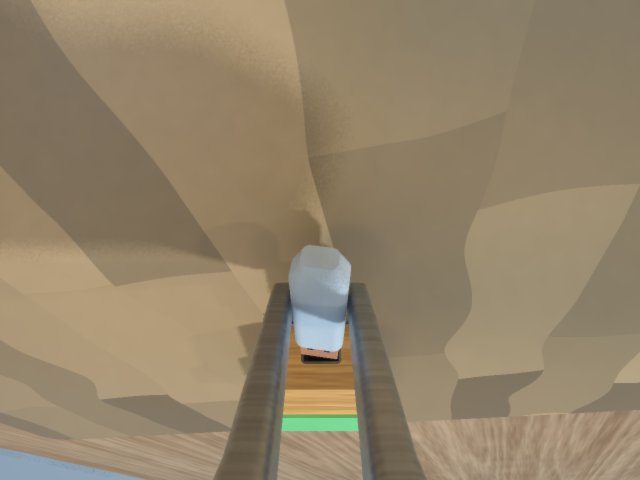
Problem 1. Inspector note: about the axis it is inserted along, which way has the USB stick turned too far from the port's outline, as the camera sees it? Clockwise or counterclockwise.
clockwise
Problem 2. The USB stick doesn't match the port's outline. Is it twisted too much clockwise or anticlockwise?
clockwise
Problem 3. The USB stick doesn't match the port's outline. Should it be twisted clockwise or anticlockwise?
anticlockwise
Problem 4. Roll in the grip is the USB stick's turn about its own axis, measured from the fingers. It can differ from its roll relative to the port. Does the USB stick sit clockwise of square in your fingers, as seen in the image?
Yes
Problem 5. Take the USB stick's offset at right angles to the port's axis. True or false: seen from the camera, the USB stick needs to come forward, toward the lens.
False
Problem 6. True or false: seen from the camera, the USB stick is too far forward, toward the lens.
True
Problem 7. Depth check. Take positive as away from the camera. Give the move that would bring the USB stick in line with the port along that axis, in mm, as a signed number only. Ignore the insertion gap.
+3.4
